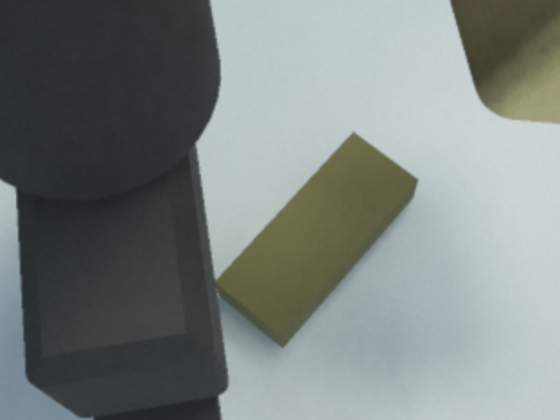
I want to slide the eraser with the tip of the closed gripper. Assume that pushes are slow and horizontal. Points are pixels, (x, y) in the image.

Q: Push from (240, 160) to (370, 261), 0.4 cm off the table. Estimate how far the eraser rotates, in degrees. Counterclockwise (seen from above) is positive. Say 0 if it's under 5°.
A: -40
